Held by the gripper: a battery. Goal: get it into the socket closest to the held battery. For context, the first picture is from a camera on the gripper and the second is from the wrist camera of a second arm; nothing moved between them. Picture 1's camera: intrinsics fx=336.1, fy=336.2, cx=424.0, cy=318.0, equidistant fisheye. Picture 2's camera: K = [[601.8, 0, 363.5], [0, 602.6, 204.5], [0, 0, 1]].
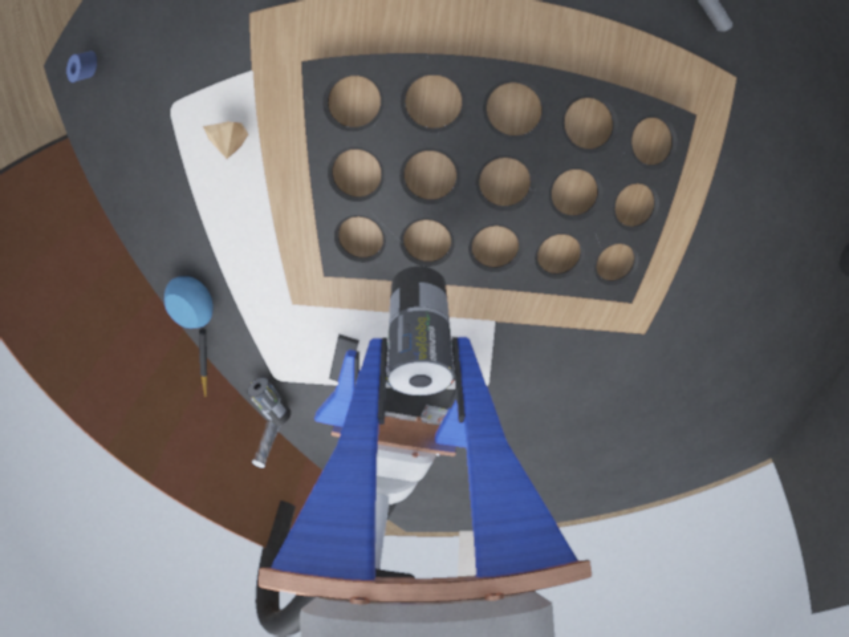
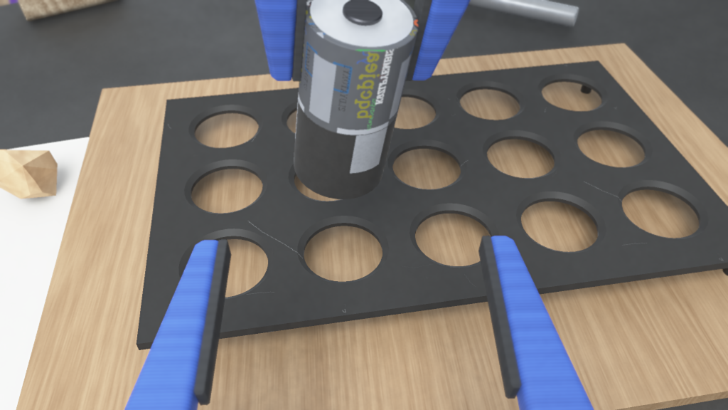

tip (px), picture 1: (418, 286)
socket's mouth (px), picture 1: (426, 243)
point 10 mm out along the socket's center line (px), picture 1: (425, 251)
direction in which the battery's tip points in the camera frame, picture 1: [-0.03, -0.76, 0.65]
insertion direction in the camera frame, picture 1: [0.08, -0.65, 0.76]
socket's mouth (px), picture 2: (343, 247)
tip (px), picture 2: (338, 165)
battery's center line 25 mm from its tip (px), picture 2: (348, 99)
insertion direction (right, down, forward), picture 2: [0.00, 0.73, 0.68]
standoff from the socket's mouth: 38 mm
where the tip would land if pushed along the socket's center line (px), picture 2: (341, 254)
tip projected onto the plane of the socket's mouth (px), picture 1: (425, 248)
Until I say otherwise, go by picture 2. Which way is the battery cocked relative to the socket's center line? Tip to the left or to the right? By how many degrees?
left, 8 degrees
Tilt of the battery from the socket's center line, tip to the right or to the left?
left
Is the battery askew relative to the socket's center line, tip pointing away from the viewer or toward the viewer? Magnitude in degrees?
away, 8 degrees
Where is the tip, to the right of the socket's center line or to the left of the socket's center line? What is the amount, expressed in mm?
0 mm
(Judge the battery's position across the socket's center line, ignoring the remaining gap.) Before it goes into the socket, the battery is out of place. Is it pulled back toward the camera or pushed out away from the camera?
Pulled back
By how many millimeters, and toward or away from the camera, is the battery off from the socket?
3 mm toward the camera.
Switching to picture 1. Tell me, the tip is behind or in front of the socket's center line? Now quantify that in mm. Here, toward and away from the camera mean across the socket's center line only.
behind, 3 mm
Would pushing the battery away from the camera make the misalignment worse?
Yes
